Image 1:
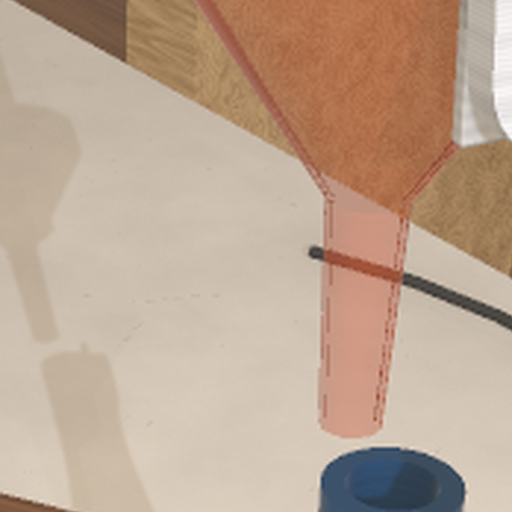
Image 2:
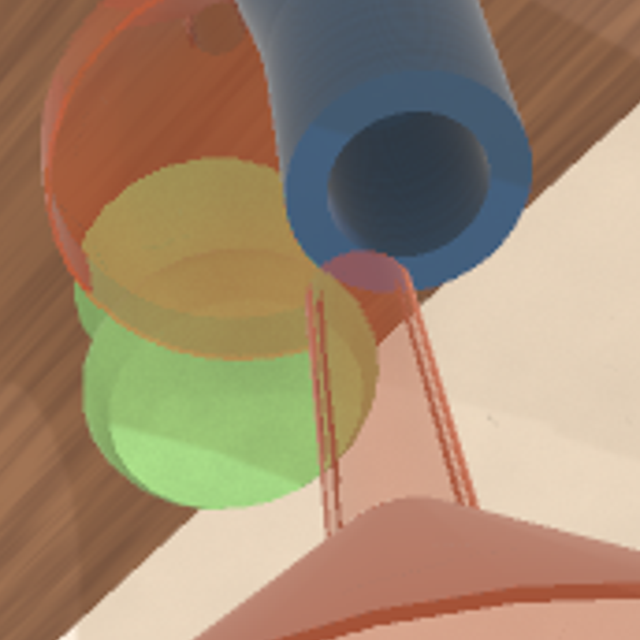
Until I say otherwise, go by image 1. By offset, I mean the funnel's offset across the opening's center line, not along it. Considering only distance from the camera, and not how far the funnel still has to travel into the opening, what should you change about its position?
Move it closer to the camera

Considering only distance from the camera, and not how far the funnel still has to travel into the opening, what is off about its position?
It is too far from the camera

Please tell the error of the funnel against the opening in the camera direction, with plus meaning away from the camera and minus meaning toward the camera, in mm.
+1.2 mm

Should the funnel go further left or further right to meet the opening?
right

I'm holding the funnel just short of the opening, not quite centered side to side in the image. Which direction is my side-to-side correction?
Rightward.
